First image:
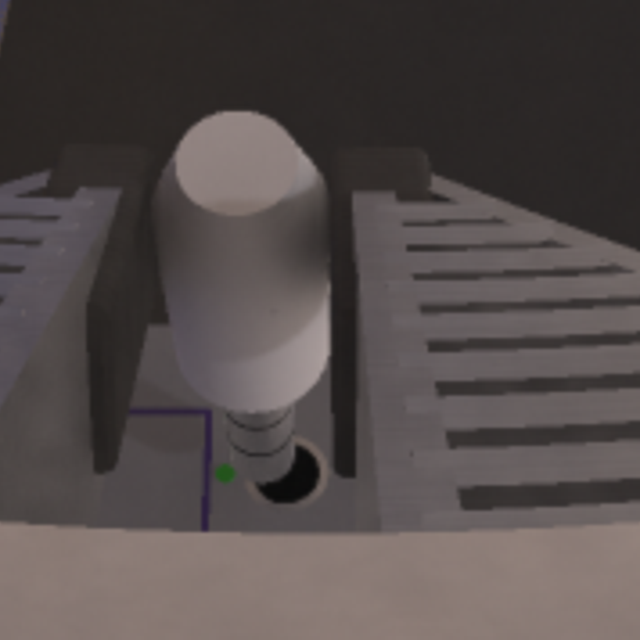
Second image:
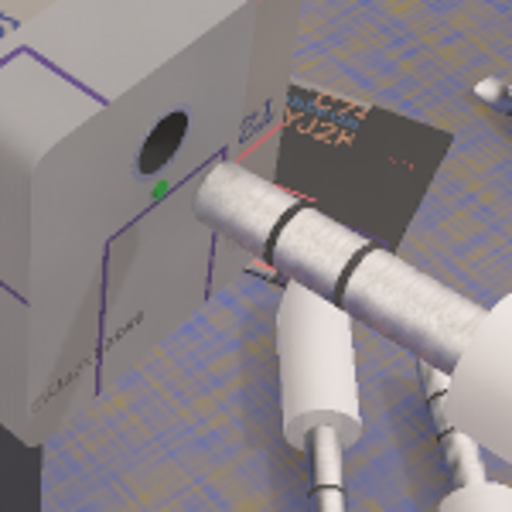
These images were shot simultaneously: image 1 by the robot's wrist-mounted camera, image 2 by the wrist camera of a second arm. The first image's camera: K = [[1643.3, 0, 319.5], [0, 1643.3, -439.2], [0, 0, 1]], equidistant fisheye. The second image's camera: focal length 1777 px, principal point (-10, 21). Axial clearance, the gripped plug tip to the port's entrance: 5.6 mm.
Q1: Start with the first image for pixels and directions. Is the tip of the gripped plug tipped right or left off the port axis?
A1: left
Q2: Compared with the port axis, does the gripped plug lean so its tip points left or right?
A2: left
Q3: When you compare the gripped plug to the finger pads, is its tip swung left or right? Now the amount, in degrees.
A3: 0°
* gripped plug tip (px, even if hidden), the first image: (262, 457)
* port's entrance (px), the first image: (286, 473)
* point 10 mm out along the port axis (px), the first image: (275, 442)
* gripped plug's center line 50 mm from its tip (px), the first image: (243, 239)
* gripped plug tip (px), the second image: (208, 187)
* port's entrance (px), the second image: (162, 142)
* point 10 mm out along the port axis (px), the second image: (247, 199)
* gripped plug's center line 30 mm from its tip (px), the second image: (490, 356)
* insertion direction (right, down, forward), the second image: [-0.71, -0.47, 0.53]
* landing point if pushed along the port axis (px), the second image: (161, 155)
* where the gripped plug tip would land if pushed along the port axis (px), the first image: (269, 474)
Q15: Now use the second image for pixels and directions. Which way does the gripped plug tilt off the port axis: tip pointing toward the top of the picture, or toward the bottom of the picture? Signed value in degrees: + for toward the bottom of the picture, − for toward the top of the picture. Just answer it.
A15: +3
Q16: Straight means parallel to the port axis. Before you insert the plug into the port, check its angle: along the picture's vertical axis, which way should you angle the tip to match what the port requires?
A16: Up
